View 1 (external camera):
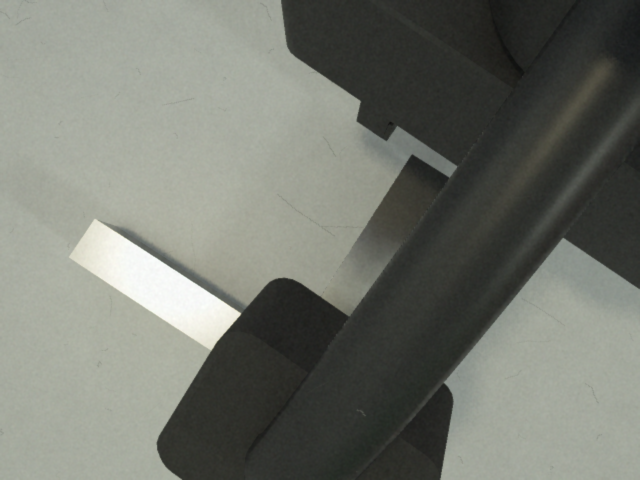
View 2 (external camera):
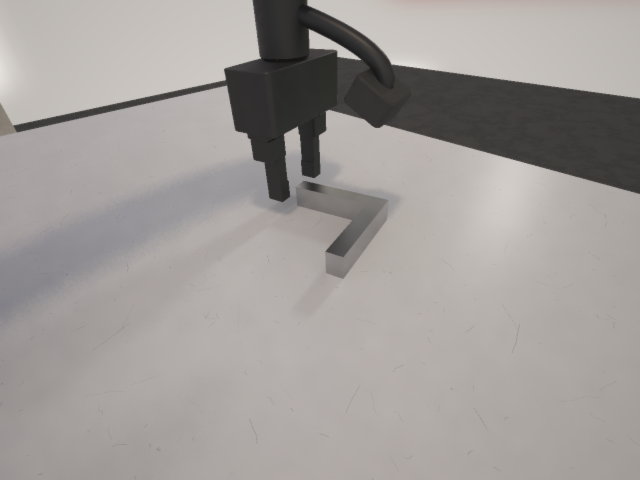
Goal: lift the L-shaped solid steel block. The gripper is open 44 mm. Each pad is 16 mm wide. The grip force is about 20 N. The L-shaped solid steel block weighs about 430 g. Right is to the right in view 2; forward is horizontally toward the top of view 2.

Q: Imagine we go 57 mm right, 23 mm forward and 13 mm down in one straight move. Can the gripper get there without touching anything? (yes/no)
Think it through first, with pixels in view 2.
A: Path of the gripper's tip: (296, 185) to (349, 184)
Height above the table: 15 mm to 2 mm
After 13 mm, a finger hits the L-shaped solid steel block at (296, 194).
Answer: no
